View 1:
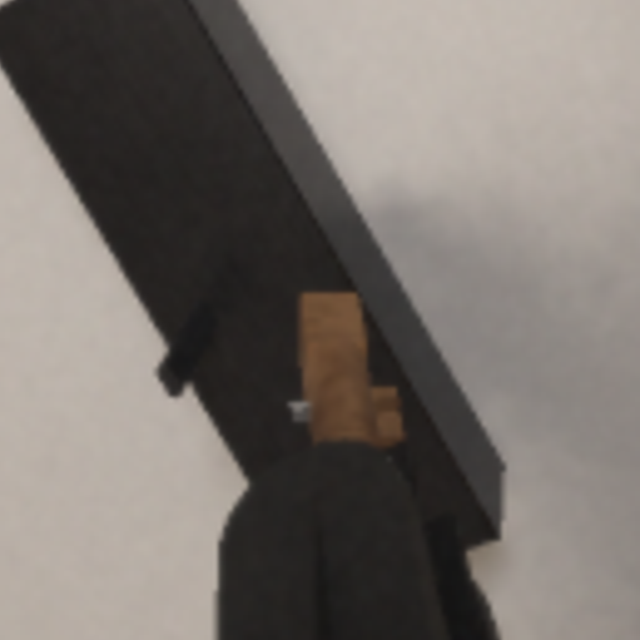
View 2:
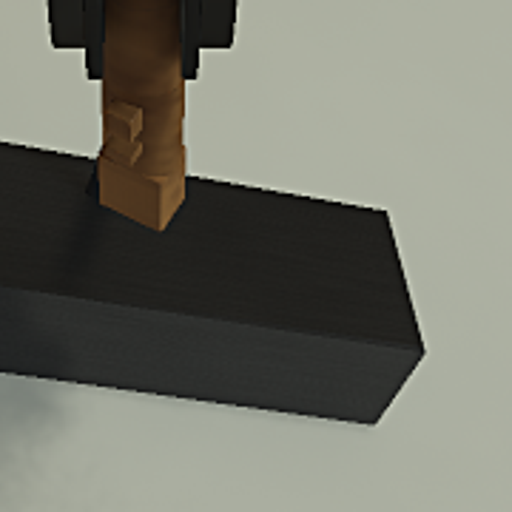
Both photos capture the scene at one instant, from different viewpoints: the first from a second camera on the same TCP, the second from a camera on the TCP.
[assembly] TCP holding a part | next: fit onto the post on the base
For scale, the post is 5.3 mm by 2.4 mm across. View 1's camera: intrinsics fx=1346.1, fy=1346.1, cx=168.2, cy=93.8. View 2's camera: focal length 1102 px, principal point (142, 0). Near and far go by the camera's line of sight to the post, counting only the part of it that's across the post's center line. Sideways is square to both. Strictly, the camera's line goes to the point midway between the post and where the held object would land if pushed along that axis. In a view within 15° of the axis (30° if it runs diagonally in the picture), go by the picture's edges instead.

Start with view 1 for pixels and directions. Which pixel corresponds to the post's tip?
(169, 381)
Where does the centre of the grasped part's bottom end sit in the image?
(328, 324)
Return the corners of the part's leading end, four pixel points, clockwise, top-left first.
(300, 291), (357, 290), (355, 356), (299, 357)
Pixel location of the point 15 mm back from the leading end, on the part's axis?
(339, 396)
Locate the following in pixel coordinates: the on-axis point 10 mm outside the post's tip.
(149, 415)
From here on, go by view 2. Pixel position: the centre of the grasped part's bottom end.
(142, 200)
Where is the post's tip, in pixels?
(134, 99)
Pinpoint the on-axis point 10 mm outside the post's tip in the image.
(150, 54)
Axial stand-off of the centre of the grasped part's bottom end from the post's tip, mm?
4 mm
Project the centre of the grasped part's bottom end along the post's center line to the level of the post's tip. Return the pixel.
(135, 218)
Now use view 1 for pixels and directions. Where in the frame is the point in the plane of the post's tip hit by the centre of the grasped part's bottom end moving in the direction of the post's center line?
(332, 312)
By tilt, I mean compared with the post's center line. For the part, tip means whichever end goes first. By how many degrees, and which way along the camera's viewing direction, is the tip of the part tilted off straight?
4° toward the camera
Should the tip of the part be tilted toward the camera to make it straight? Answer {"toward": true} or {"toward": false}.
{"toward": false}
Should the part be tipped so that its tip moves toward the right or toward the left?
Its tip should move toward the right.
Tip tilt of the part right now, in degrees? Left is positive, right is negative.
+16°
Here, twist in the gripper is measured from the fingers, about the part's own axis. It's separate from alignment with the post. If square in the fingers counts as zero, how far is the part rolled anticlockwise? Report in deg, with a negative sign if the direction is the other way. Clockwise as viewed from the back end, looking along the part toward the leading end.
-30
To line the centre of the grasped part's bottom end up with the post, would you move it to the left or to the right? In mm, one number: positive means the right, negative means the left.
-16
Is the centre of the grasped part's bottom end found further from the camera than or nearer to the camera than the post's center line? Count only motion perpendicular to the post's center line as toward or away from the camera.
nearer
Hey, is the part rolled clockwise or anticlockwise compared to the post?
clockwise
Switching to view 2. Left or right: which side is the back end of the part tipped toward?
Left
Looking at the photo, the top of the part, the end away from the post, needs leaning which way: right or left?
right
